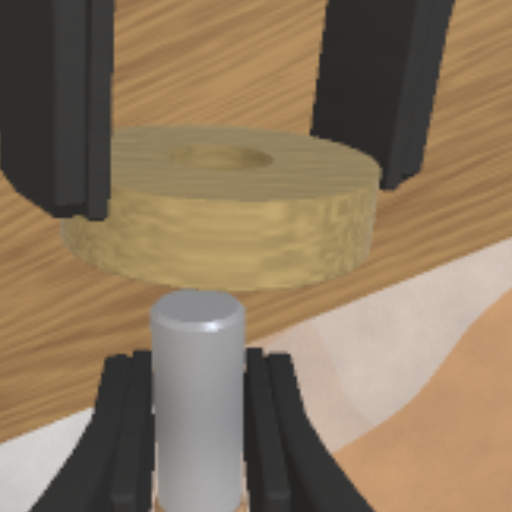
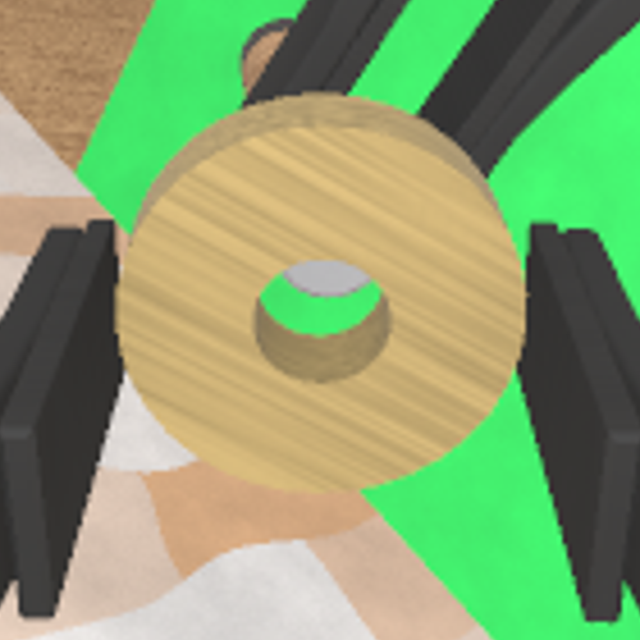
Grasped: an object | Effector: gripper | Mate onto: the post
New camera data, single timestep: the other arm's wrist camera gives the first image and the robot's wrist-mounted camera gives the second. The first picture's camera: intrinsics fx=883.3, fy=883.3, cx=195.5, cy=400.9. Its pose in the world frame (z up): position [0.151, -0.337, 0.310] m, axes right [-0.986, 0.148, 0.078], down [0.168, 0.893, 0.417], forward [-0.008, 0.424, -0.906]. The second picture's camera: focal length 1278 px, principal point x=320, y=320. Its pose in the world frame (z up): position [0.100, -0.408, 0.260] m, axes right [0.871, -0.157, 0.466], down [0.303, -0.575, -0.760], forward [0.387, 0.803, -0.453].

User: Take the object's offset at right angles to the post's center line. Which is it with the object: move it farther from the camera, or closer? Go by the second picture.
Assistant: Move it farther from the camera, 1.3 mm.
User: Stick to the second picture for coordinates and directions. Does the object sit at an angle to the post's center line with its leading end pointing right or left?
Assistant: Right
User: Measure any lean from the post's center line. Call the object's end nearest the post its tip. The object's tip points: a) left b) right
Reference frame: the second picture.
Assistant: b
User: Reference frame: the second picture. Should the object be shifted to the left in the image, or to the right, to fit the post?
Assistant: It should be shifted to the right.
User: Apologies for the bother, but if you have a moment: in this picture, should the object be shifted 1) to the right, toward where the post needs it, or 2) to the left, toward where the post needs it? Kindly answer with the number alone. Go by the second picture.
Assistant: 1
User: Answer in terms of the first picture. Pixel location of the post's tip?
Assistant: x=197, y=304
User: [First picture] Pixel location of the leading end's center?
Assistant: x=214, y=236
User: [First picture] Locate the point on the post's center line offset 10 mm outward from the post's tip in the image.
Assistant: x=196, y=225
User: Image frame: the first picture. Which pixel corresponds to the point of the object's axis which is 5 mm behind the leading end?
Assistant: x=217, y=193
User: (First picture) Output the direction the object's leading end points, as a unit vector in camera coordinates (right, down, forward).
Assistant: [-0.04, 0.88, 0.48]
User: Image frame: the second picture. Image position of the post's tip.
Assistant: x=331, y=249
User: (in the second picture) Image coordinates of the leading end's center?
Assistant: x=319, y=278
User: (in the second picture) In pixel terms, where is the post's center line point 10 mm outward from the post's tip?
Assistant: x=342, y=292
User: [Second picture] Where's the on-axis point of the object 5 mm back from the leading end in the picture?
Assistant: x=321, y=301
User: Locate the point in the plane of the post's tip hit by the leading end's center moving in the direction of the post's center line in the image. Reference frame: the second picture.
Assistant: x=311, y=241
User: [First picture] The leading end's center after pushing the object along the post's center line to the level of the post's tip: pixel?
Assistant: x=215, y=303
